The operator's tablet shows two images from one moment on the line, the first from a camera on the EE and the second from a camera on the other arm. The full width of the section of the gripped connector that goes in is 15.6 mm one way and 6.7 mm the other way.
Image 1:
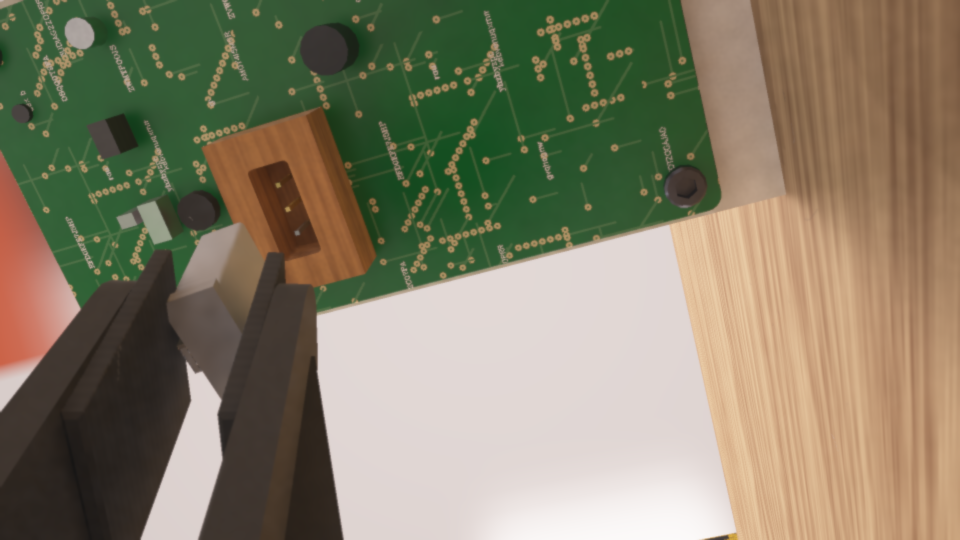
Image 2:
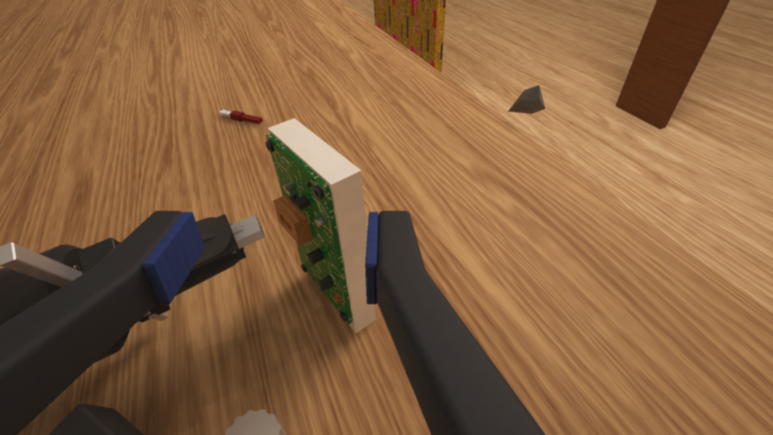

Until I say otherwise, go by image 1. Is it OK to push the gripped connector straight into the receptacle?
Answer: Not yet. Tilt the gripped connector's tail end 10° left and 9° up in the image, pivoting on its leading end. Move the gripped connector 0.2 cm right and 0.5 cm up in the image. Then slide it straight in.
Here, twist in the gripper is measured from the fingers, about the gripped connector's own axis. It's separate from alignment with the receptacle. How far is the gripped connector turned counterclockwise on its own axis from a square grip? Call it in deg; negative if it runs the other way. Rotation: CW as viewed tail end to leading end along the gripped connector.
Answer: 23
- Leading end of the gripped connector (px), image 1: [246, 272]
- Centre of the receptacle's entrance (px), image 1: [284, 211]
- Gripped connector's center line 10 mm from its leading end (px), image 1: [234, 308]
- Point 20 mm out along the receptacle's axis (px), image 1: [238, 252]
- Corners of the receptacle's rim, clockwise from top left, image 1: [246, 171], [286, 159], [322, 251], [283, 262]
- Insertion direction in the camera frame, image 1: [0.09, -0.35, 0.93]
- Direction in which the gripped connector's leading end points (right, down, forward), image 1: [-0.08, -0.49, 0.87]
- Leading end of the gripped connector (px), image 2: [260, 225]
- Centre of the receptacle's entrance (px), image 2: [286, 223]
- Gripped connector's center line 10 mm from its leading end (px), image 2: [243, 232]
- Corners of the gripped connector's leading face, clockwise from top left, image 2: [255, 214], [259, 221], [265, 237], [261, 229]
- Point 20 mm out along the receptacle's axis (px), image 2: [255, 238]
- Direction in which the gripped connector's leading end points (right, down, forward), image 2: [0.89, -0.41, 0.22]
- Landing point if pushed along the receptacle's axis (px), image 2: [281, 215]
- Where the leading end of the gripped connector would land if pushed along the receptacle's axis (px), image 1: [277, 242]
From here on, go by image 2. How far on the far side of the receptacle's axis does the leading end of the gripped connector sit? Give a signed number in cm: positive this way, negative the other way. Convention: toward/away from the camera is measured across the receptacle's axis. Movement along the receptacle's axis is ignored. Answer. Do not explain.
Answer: 0.1
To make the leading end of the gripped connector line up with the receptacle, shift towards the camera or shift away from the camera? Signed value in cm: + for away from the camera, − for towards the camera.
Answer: -0.1
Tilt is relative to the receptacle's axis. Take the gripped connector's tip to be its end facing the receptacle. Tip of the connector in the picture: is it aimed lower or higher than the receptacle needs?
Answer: lower
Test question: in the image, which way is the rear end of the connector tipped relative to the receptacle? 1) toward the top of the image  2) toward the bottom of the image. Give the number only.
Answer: 1
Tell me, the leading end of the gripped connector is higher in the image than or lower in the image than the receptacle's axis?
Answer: Higher
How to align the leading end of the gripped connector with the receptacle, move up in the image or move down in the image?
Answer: Down
